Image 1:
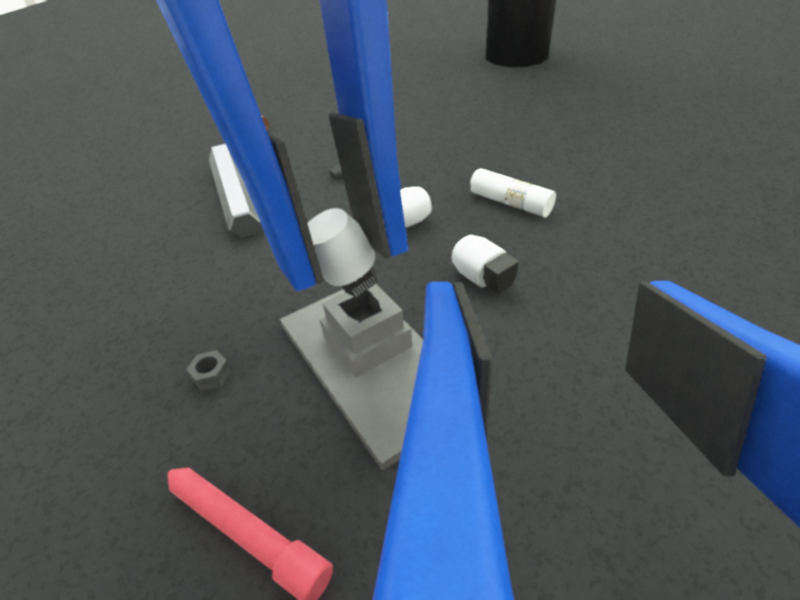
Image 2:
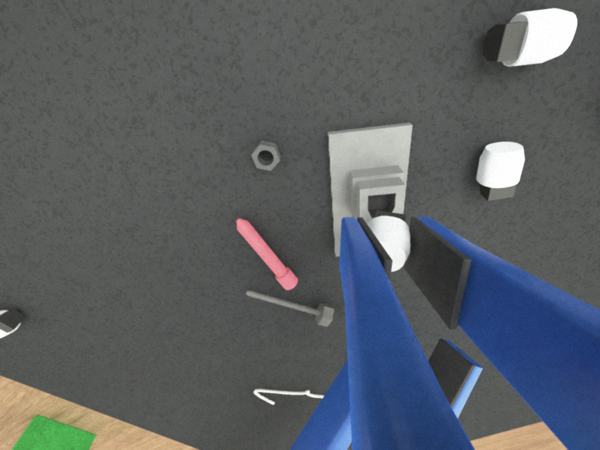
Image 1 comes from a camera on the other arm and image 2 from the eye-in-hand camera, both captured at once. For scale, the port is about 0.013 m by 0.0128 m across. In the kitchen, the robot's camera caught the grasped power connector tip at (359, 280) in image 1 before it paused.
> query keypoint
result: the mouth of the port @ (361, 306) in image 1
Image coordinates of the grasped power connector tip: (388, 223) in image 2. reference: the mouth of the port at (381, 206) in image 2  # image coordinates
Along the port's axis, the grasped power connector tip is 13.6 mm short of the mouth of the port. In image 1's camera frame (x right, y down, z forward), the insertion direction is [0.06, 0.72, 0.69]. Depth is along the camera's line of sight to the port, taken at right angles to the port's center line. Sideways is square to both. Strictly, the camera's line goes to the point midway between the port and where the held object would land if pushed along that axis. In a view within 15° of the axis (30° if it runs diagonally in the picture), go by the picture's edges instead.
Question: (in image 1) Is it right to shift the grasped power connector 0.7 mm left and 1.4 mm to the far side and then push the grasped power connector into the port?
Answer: Not yet. Swing the grasped power connector's back end 18° right and 3° to the far side, pivoting on its tip. Turn it 6° counterclockwise, as seen from its back end. Then make that move, and push it straight in.
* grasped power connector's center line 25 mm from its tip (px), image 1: (326, 229)
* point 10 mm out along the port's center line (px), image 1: (358, 286)
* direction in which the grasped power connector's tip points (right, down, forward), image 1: [0.34, 0.60, 0.72]
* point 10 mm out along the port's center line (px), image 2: (386, 216)
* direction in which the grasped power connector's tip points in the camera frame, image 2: [0.31, -0.50, 0.81]
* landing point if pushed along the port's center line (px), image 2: (381, 208)
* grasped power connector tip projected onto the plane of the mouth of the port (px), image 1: (364, 308)
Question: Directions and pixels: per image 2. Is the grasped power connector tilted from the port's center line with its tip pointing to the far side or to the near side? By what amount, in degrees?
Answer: far side, 11°
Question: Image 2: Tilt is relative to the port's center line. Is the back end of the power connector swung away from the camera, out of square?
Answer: No
